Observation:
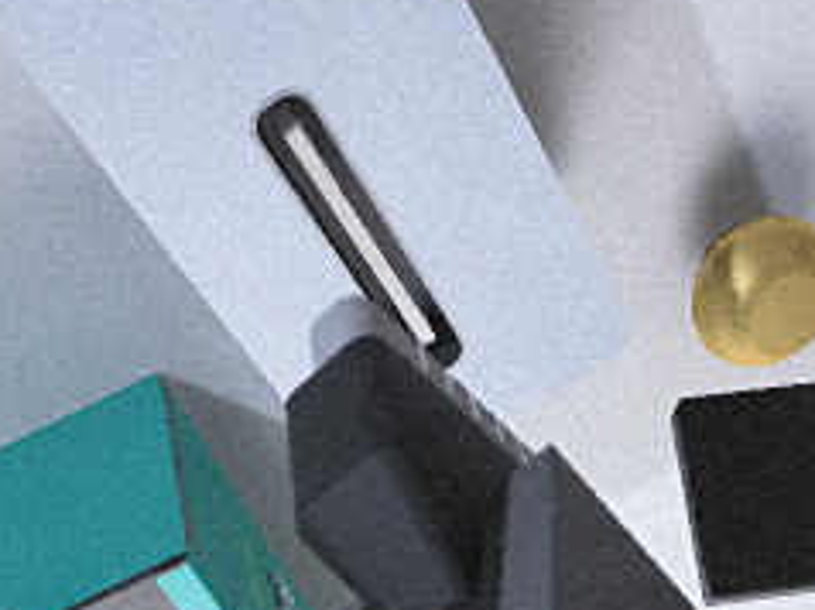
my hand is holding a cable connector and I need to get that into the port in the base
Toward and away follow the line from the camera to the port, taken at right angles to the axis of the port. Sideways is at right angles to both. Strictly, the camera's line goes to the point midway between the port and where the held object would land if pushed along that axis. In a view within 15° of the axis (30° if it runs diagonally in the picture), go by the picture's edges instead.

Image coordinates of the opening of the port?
x=366, y=247
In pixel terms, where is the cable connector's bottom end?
x=477, y=446
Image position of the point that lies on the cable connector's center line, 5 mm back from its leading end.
x=488, y=484
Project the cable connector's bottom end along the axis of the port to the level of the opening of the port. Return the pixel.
x=372, y=238
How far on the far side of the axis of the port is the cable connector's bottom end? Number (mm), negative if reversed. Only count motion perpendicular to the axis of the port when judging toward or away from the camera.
-0.5
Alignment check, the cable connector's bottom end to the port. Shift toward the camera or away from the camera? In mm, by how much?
0.5 mm away
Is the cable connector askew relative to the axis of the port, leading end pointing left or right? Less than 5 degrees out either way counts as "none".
right
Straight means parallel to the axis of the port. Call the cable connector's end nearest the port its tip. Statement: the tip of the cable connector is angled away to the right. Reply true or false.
true
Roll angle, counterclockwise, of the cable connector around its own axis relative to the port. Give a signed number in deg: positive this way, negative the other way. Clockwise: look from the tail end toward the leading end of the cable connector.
12
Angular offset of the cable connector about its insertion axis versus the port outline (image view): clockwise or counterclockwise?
counterclockwise
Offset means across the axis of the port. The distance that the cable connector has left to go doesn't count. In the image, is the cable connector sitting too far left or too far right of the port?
Right
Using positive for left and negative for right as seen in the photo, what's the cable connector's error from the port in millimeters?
-0.8 mm
